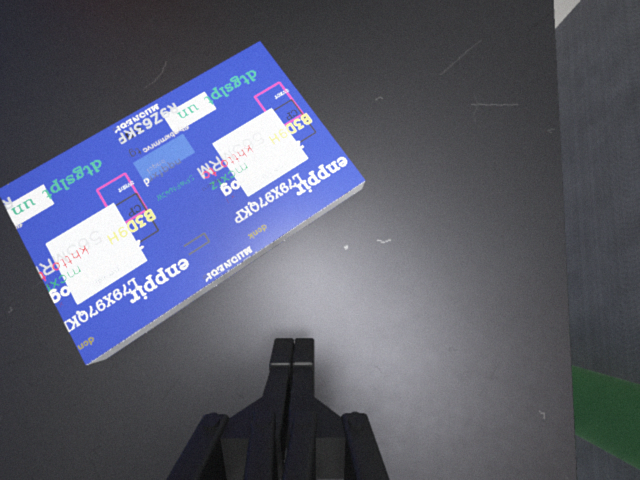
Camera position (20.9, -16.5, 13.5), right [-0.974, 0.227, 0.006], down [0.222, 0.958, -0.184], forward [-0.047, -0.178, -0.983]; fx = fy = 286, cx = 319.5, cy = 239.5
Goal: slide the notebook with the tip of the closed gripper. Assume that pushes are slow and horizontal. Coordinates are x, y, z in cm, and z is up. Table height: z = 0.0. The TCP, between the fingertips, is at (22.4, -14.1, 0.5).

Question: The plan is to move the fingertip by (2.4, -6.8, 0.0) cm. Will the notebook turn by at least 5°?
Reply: No

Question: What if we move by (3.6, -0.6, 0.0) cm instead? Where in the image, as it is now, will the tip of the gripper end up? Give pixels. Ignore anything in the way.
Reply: (210, 363)
